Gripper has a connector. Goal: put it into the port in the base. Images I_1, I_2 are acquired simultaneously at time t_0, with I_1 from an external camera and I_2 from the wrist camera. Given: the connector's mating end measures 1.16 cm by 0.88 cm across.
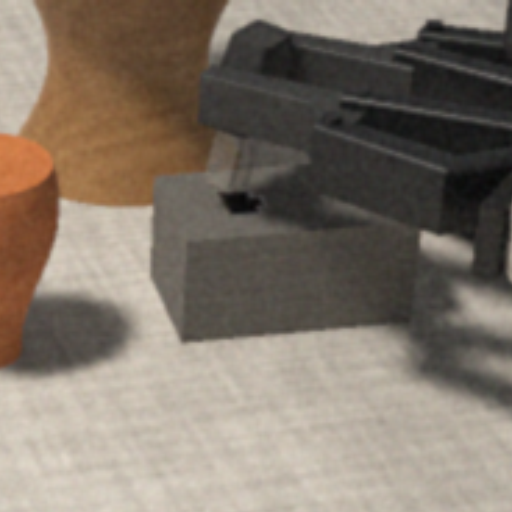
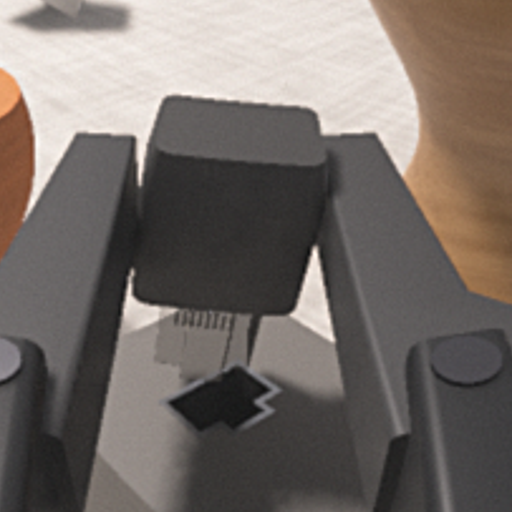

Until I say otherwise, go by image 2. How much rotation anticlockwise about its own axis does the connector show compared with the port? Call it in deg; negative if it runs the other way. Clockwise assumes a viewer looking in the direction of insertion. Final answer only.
-40
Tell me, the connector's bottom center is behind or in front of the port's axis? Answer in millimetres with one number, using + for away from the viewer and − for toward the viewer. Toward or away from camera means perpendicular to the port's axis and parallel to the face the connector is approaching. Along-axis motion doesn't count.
3.5
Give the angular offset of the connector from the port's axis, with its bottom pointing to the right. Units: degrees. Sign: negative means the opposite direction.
-6
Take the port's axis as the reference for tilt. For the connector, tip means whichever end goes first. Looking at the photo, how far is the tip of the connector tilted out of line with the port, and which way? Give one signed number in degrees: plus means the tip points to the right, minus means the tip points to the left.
-6°
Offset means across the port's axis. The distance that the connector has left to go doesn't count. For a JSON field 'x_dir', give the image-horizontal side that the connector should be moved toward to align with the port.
right
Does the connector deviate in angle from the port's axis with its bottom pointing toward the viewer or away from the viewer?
away
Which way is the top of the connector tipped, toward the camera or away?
toward
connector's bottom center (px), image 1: (224, 180)
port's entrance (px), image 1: (239, 203)
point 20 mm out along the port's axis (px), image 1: (244, 128)
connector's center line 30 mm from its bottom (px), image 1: (254, 65)
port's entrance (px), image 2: (219, 397)
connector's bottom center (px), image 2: (201, 348)
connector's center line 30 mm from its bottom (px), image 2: (230, 188)
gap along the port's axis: 6.4 mm
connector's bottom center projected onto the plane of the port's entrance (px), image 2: (201, 379)
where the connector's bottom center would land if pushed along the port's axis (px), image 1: (223, 203)
